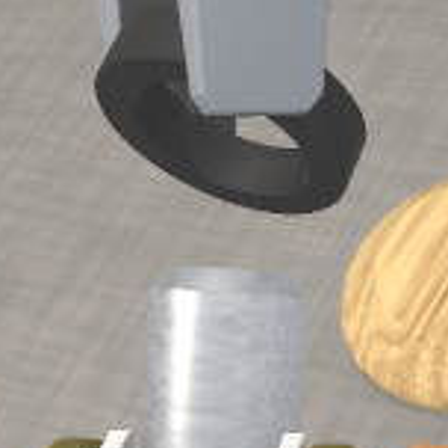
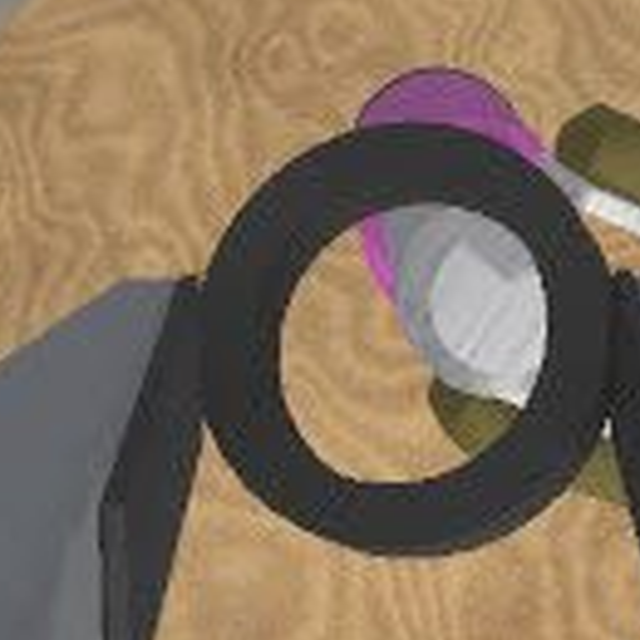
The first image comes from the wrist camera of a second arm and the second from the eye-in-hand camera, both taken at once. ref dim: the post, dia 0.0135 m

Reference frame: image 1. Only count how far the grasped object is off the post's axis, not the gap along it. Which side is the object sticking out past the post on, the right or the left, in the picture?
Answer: left

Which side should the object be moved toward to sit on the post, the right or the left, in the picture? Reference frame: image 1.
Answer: right

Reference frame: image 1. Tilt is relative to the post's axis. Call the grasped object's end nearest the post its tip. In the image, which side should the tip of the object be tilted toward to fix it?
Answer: Right

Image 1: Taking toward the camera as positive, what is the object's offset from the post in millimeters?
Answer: -6 mm

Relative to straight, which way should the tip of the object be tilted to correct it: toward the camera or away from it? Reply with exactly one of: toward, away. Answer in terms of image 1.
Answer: away
